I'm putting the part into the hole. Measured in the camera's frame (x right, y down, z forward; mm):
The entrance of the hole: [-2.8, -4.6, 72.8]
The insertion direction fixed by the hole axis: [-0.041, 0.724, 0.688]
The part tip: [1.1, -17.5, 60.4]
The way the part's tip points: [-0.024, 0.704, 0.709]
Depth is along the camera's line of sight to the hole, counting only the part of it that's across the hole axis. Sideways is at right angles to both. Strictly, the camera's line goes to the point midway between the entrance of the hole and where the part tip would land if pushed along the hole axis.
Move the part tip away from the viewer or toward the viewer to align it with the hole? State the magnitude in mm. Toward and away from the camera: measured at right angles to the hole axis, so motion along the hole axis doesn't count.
0.1 mm away

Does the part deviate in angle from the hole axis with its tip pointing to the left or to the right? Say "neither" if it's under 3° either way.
neither

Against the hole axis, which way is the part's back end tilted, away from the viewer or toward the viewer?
toward
